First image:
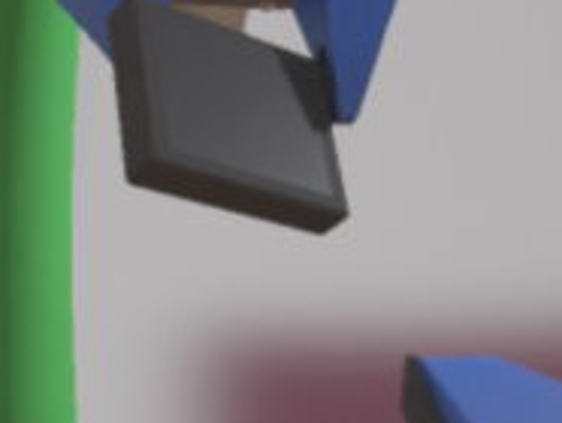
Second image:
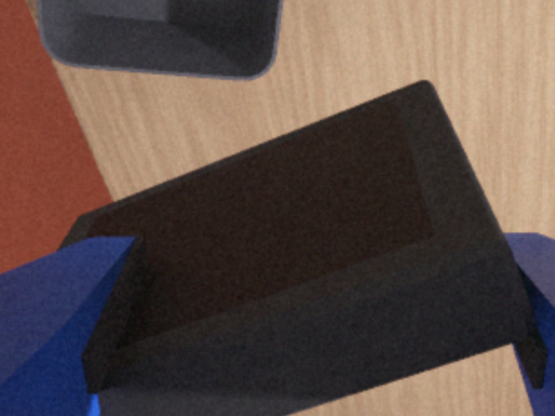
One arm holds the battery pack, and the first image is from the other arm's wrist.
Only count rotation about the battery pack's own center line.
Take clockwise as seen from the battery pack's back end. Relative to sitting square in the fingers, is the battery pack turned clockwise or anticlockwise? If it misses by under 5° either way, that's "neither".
anticlockwise

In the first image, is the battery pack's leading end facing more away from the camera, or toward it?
toward
